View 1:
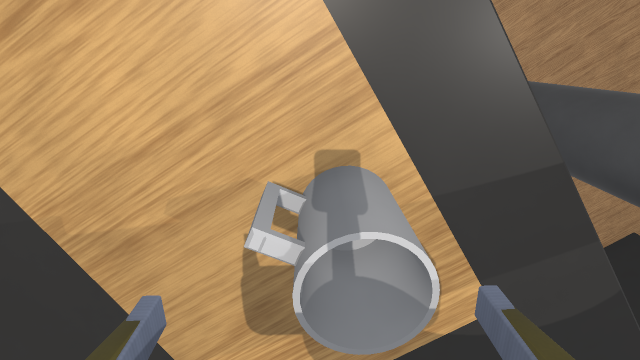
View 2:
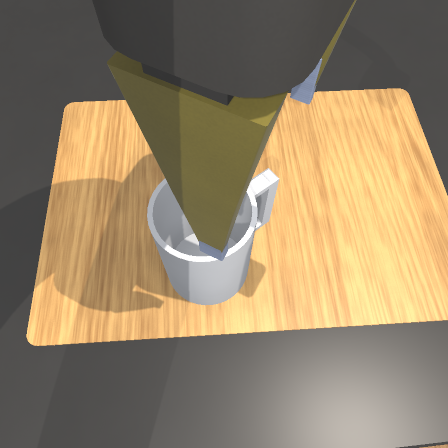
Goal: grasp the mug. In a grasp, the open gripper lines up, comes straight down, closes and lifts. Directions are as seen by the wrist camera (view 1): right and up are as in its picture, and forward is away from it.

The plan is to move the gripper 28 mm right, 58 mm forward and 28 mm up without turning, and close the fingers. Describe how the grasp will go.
A finger hits the mug on the way in.

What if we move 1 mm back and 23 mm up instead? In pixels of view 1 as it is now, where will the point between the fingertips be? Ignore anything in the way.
[321, 240]

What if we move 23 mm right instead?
[386, 305]

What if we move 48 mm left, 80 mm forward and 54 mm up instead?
[238, 163]

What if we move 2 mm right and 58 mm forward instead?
[325, 264]
